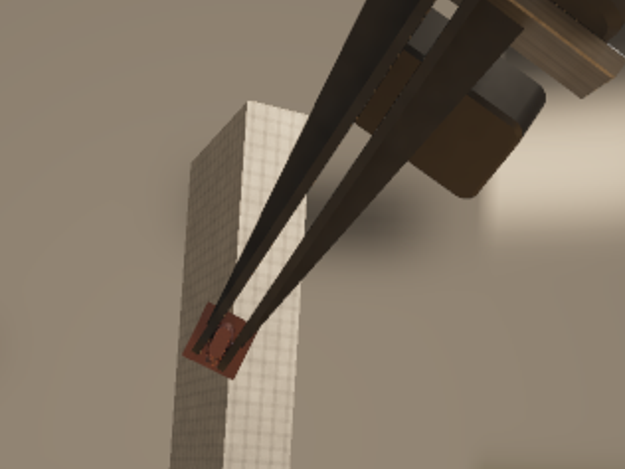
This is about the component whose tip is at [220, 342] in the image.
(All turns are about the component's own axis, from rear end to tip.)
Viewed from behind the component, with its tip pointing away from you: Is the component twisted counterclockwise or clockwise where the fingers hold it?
clockwise
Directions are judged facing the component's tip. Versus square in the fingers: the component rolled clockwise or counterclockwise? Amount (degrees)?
counterclockwise, 8°
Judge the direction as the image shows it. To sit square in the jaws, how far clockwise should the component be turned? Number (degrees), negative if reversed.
8
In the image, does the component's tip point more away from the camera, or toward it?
toward
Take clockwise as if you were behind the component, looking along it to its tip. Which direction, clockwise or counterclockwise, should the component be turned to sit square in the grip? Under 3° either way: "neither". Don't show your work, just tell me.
counterclockwise
